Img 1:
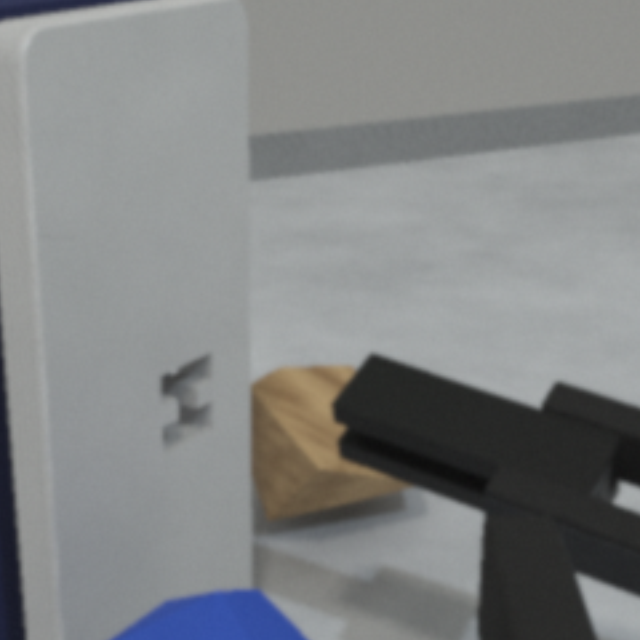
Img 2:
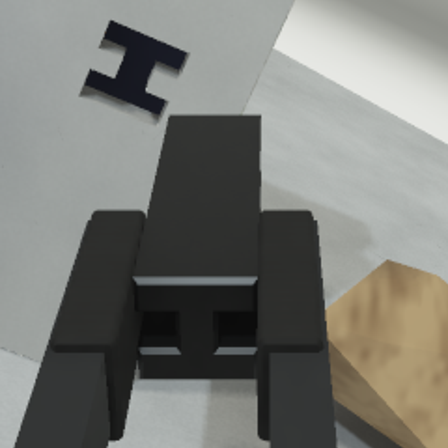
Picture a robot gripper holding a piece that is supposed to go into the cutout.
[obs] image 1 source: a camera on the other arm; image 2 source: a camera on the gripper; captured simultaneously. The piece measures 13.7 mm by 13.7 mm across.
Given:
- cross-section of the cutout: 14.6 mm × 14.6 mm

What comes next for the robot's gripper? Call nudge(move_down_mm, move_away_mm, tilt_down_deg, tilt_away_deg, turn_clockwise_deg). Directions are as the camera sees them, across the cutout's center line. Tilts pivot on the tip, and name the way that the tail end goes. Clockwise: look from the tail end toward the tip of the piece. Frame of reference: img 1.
nudge(6.6, -13.8, -6, -3, 25)
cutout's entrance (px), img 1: (187,403)
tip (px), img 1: (353,404)
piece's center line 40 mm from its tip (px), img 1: (565,480)
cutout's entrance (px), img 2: (134,75)
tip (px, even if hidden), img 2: (216,155)
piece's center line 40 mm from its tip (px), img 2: (200,299)
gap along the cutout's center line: 24 mm
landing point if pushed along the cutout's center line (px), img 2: (215,109)
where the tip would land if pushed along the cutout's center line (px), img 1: (237,377)
